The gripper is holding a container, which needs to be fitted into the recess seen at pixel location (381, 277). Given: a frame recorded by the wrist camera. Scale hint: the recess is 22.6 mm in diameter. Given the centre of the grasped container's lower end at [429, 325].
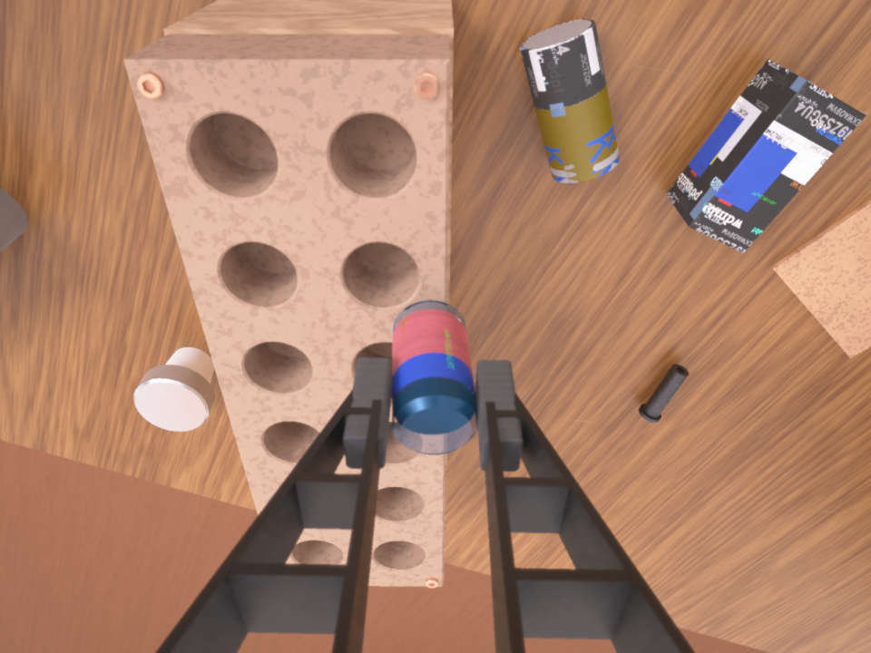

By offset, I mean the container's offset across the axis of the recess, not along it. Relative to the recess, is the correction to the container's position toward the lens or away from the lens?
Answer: Toward the lens

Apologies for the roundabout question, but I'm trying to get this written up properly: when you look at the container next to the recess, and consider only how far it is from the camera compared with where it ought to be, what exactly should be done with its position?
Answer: Move it closer to the camera

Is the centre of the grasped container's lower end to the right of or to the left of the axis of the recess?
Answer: right

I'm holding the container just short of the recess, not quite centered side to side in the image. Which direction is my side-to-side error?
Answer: Rightward.

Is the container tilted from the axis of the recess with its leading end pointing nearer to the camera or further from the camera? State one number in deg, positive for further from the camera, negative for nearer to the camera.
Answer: -2
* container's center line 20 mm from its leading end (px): [432, 371]
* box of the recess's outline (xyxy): [342, 243, 419, 308]
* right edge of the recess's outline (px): [419, 281]
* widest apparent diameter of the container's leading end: 59 px
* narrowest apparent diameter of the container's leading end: 45 px
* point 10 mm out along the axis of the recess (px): [378, 296]
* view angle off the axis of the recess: 33°
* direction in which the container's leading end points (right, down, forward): [-0.05, -0.63, 0.77]
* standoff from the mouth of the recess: 7.0 mm
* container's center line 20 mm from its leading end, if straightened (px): [427, 369]
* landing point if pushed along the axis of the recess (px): [429, 311]
